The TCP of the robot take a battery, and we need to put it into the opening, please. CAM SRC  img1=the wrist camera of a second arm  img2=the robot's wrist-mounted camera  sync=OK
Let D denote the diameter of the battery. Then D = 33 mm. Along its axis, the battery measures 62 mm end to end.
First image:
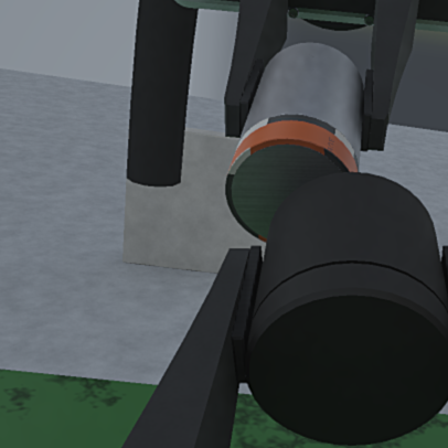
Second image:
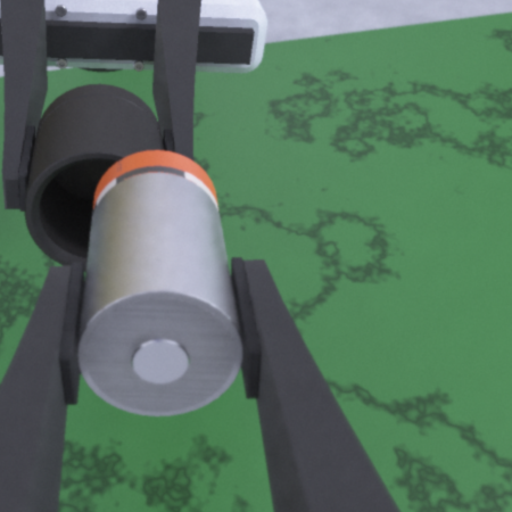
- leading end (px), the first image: (290, 197)
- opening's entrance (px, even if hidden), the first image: (351, 245)
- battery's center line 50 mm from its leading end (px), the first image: (309, 107)
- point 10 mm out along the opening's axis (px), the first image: (351, 224)
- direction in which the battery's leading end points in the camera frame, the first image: [-0.04, 0.59, -0.81]
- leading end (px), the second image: (155, 205)
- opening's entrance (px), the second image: (98, 216)
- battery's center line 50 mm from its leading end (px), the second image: (159, 323)
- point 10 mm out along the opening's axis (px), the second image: (98, 237)
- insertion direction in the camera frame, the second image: [-0.06, -0.60, 0.80]
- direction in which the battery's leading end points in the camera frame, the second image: [-0.02, -0.55, 0.84]
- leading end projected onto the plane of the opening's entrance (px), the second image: (153, 189)
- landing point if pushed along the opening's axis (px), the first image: (288, 213)

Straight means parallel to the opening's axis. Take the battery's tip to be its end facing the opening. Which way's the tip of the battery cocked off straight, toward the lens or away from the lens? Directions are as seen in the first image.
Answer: Away

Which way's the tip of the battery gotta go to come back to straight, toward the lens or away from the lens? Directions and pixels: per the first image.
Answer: Toward

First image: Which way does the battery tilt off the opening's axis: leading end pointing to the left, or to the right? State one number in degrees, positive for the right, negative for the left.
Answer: -2.1

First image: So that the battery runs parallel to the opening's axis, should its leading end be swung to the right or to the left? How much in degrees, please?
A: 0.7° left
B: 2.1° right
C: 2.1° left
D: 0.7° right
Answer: B

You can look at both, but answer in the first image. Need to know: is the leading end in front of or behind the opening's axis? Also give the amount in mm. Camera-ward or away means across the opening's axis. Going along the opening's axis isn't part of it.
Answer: in front, 7.9 mm

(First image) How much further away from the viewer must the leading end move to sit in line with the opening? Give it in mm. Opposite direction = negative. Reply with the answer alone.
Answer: 7.9

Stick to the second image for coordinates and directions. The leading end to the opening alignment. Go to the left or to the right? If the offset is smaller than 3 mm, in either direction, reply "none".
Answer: left

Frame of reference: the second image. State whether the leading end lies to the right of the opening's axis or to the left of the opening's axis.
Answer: right
